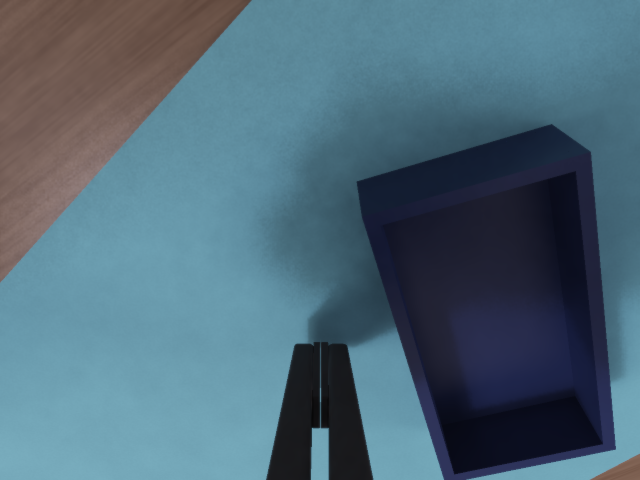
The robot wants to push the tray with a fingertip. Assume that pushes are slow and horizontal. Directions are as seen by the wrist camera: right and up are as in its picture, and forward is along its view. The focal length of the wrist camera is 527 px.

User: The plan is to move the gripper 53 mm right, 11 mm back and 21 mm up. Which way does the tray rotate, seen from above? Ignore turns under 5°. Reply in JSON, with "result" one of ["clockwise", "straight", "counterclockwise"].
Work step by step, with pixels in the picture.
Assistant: The push goes from [320, 356] to [483, 299].
In the picture, it goes mostly right.
The center of mass is at [489, 315].
The push's line passes above the center of mass.
Pushing right, above the center of mass, turns it clockwise.
Answer: {"result": "clockwise"}
